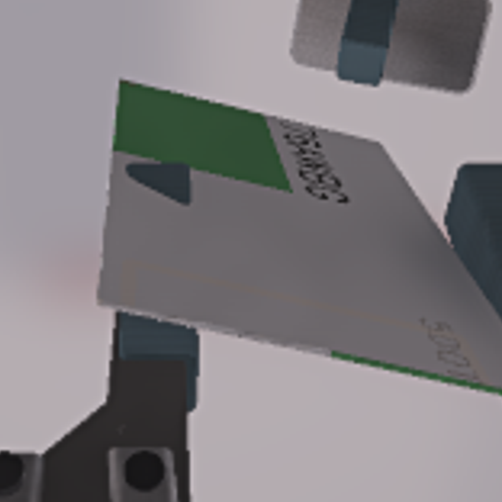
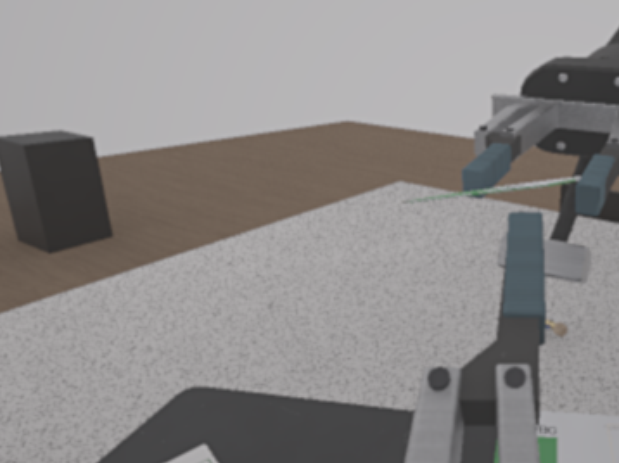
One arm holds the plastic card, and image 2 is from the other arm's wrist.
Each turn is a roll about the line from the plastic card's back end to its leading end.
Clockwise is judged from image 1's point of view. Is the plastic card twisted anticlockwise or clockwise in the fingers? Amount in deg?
clockwise, 14.2 deg
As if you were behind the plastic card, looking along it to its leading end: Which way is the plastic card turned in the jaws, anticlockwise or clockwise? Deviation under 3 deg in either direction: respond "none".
clockwise
